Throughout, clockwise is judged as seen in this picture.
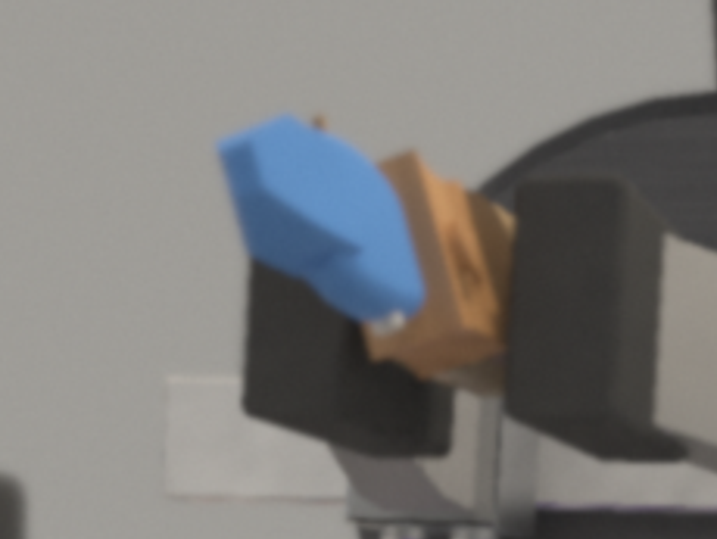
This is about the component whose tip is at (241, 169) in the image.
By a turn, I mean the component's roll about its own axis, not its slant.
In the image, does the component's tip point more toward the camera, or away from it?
Toward
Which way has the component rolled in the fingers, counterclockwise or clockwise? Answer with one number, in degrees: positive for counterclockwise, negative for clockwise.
19
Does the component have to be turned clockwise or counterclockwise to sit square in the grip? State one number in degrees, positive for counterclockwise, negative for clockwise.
-19
